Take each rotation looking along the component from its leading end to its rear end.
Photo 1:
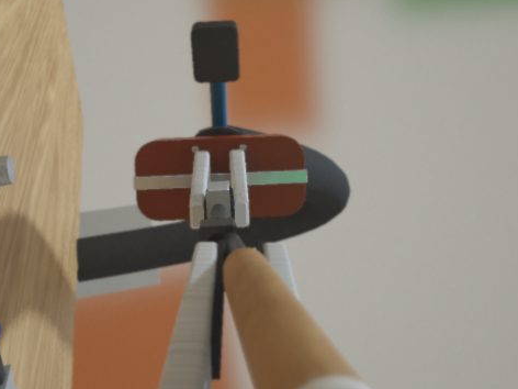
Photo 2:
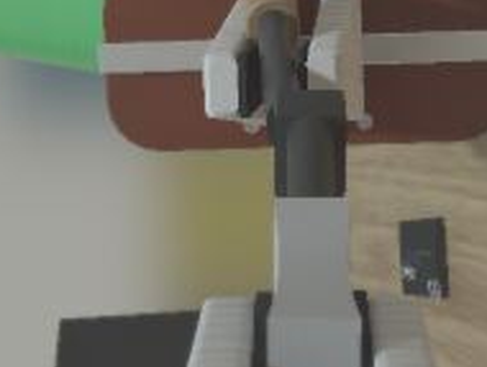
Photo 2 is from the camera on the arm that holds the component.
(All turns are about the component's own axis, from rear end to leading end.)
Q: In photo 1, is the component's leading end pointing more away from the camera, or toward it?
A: Toward
